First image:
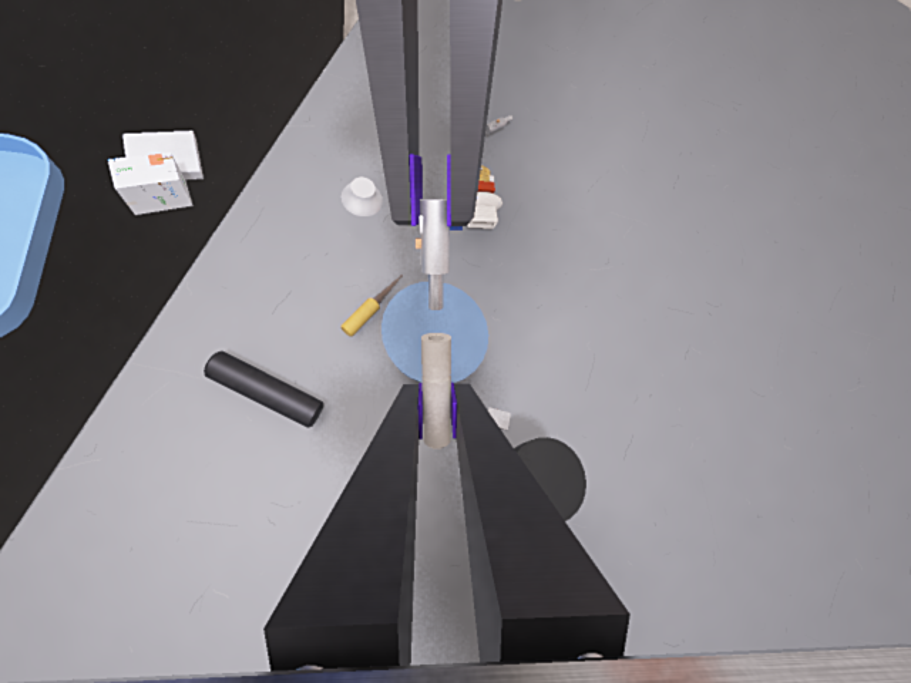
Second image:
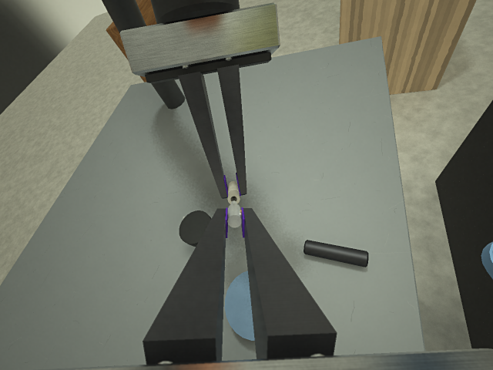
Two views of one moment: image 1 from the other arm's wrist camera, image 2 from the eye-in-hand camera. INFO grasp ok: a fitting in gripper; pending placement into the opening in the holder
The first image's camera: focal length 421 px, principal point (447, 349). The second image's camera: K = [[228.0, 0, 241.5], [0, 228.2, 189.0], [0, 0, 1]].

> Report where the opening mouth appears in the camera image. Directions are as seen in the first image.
(436, 337)

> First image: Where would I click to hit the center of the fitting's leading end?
(435, 308)

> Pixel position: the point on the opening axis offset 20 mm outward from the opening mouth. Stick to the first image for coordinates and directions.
(435, 284)

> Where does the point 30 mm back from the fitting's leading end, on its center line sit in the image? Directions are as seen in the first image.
(435, 221)

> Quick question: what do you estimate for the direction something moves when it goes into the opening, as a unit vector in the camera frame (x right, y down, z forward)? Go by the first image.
[0.00, 0.93, 0.38]

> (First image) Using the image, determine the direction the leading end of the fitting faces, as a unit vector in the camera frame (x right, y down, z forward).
[0.00, 0.93, 0.38]

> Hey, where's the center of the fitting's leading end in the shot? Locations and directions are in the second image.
(233, 203)

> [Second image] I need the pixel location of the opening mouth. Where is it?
(233, 199)

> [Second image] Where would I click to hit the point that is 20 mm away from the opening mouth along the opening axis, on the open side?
(234, 207)

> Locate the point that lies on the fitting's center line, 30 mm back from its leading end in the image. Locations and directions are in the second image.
(234, 217)

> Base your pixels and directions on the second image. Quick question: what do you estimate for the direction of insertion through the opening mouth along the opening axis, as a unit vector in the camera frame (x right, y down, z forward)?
[-0.05, -0.29, 0.96]

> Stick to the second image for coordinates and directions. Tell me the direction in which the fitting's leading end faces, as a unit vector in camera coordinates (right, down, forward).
[-0.05, -0.29, 0.96]

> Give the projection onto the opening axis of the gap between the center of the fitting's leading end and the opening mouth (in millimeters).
11.3 mm

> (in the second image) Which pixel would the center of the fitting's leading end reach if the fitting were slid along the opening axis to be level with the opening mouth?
(233, 199)

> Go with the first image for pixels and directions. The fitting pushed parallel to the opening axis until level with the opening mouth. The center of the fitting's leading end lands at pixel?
(436, 337)
